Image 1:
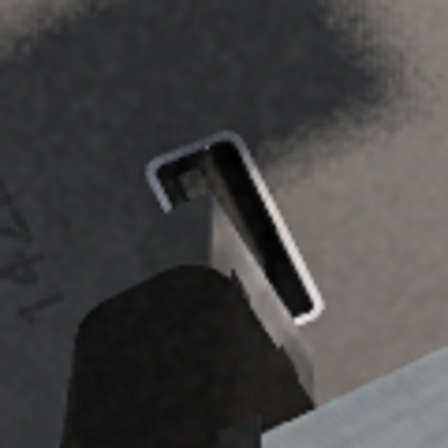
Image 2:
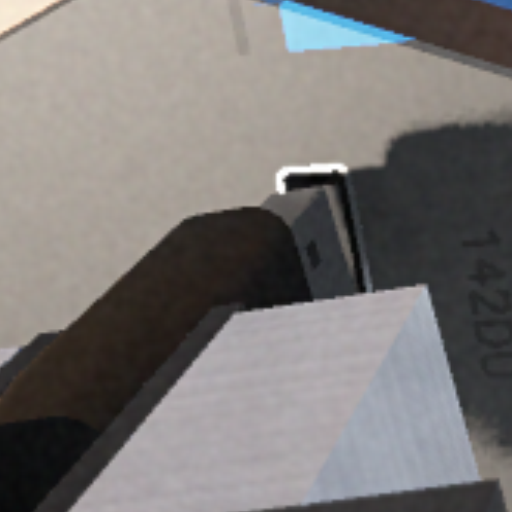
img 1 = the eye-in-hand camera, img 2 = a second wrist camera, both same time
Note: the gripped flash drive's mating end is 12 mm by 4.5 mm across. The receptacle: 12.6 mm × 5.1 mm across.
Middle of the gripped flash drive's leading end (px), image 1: (228, 287)
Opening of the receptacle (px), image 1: (235, 239)
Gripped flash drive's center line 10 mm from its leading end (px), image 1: (228, 397)
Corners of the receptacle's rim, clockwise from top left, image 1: (151, 167), (231, 135), (317, 309), (239, 339)
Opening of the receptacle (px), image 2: (326, 244)
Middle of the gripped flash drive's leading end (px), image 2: (318, 260)
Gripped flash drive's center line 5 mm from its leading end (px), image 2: (297, 287)
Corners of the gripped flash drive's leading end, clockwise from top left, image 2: (268, 193), (324, 184), (366, 325), (312, 333)
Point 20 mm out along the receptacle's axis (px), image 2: (235, 363)
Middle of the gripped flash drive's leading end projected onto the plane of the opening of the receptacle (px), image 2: (334, 239)
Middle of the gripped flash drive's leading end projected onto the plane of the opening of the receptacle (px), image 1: (228, 248)
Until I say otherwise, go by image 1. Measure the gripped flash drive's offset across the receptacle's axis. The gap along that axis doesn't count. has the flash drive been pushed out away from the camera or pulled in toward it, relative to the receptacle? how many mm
pushed out away from the camera, 1 mm
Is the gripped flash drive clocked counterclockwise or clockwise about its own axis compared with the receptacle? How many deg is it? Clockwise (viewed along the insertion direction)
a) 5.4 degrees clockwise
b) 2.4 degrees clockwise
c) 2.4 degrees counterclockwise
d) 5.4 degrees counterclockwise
d
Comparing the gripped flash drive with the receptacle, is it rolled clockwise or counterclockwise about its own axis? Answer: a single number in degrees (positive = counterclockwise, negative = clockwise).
5.4
